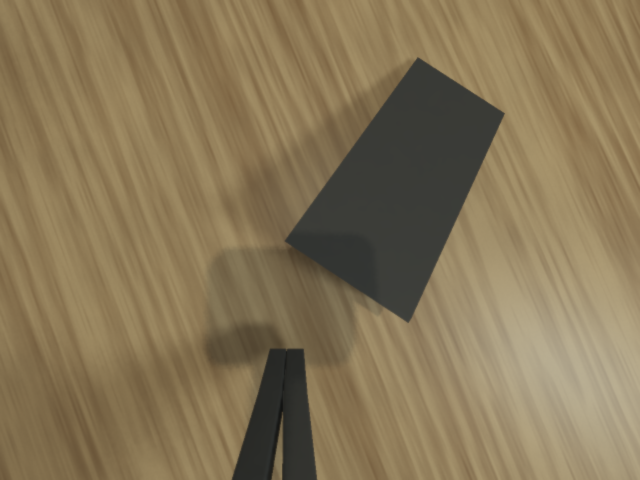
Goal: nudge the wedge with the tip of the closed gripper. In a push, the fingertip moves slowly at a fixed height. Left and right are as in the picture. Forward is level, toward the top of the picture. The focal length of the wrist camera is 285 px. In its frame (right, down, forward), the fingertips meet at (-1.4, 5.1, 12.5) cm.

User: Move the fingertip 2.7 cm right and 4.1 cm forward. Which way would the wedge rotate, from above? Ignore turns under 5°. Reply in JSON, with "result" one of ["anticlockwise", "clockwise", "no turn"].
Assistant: {"result": "no turn"}

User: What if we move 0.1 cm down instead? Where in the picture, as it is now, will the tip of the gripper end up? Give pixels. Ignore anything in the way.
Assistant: (287, 355)

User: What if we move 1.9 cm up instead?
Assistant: (282, 373)

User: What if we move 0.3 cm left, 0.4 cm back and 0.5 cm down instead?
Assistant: (282, 360)
